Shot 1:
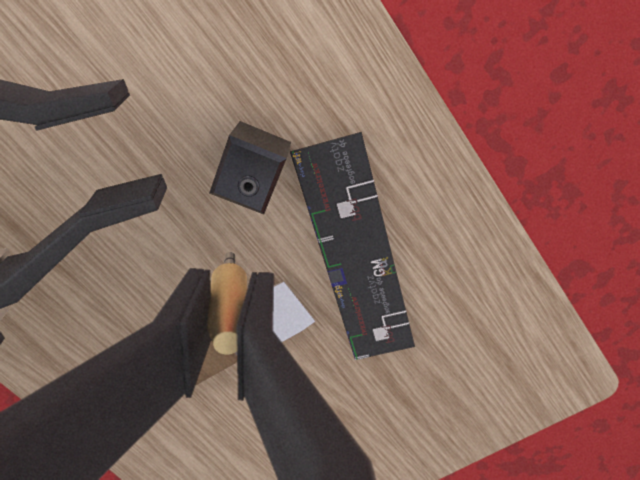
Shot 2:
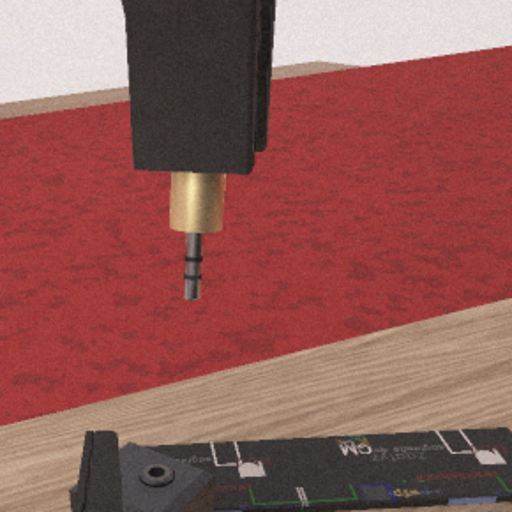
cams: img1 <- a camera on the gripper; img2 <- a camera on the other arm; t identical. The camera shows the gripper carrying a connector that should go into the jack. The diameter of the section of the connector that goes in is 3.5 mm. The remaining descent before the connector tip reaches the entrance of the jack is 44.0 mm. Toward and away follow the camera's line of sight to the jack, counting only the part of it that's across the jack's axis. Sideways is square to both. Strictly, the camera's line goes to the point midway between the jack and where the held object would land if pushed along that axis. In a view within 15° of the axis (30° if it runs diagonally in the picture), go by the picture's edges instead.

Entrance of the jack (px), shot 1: [248, 186]
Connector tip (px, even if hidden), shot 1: [230, 256]
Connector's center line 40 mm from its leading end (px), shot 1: [227, 332]
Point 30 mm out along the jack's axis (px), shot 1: [235, 215]
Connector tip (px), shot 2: [191, 299]
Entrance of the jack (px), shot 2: [156, 472]
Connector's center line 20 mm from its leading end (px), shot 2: [197, 195]
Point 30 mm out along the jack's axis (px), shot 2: [153, 358]
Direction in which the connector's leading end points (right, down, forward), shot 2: [-0.02, 0.93, 0.37]
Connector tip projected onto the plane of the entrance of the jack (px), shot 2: [190, 475]
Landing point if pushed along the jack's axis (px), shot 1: [249, 206]
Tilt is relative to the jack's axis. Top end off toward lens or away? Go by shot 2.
away
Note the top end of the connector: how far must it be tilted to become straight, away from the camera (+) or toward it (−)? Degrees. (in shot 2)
-9°
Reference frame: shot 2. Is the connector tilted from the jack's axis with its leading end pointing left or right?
Left
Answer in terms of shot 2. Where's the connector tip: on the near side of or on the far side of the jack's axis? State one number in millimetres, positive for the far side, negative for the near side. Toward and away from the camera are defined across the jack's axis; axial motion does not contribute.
-1.4
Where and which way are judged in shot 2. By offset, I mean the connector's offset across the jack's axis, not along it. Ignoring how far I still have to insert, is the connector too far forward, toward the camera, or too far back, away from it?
It's too far forward.
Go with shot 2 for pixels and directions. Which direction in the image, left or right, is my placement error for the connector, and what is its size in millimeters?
Right, 7.8 mm
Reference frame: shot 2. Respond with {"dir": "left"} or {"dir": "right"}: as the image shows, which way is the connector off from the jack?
{"dir": "right"}
